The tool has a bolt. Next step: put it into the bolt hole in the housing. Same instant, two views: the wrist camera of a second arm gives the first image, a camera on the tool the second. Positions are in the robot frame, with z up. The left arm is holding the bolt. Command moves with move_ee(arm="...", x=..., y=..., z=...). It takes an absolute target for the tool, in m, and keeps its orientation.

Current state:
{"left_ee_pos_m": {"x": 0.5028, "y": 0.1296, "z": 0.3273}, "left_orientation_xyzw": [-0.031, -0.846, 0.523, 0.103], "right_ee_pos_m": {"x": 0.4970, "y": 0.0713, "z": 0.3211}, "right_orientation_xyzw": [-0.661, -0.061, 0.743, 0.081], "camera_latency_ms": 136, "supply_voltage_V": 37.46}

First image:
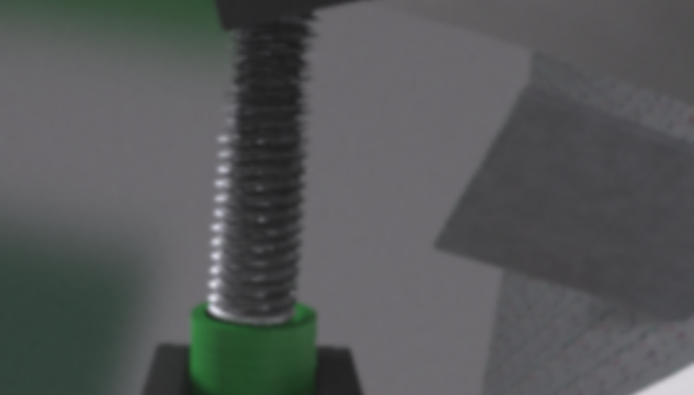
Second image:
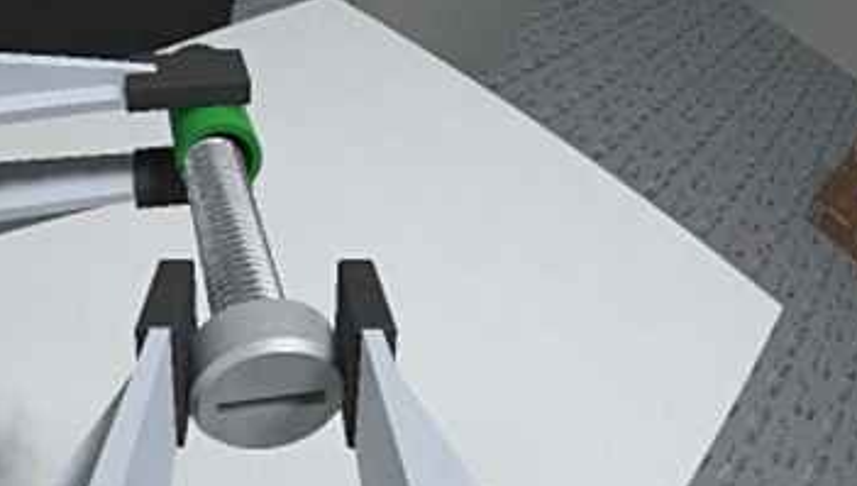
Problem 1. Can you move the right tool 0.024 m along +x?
move_ee(arm="right", x=0.5210, y=0.0713, z=0.3211)
